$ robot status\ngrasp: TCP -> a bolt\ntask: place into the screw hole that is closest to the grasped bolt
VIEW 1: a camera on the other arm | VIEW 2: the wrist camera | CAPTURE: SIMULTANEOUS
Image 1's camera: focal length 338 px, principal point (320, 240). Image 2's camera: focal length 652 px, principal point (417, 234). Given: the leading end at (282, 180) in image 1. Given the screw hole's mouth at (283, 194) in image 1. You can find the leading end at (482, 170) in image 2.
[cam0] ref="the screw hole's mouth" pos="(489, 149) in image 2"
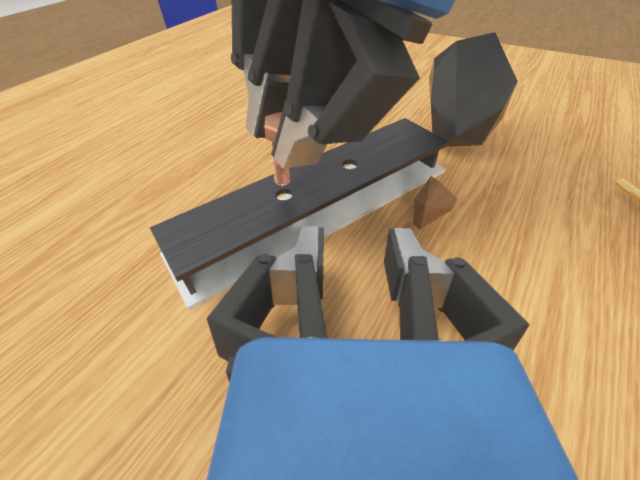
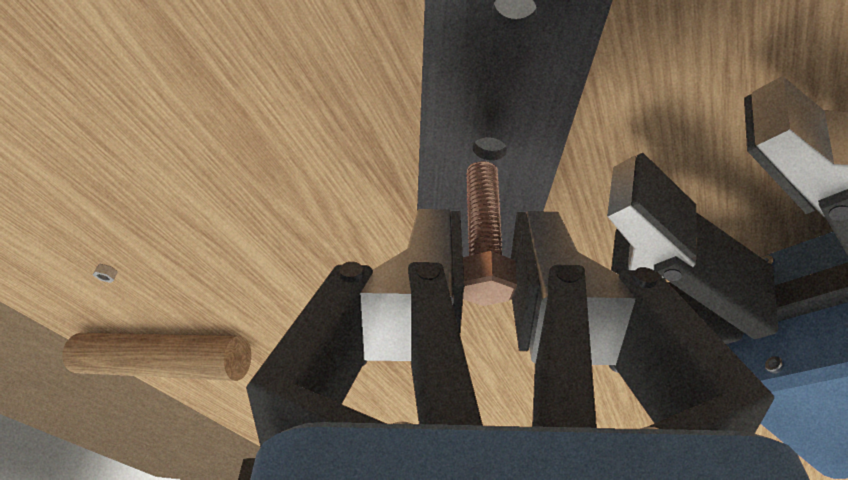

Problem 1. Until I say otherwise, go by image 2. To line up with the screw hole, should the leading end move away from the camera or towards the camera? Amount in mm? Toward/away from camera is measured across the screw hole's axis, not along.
away, 0.9 mm
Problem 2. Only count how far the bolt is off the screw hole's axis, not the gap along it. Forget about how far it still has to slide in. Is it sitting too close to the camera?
Yes
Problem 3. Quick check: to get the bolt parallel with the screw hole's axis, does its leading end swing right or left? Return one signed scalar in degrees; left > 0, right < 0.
-9
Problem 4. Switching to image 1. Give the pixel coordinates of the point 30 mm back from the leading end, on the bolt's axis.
(280, 130)
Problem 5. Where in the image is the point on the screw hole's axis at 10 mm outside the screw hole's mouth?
(281, 178)
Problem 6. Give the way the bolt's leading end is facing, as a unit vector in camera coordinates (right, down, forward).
[-0.06, 0.58, 0.81]
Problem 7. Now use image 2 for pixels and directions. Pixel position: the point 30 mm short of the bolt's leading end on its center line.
(486, 273)
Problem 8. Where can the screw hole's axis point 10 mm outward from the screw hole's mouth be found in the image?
(485, 179)
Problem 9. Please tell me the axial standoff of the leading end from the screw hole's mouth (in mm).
8.0 mm
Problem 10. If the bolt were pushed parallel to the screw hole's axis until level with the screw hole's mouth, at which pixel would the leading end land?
(485, 146)
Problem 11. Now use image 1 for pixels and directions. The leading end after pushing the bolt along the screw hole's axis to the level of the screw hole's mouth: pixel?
(284, 192)
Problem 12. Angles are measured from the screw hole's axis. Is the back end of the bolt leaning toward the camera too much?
Yes
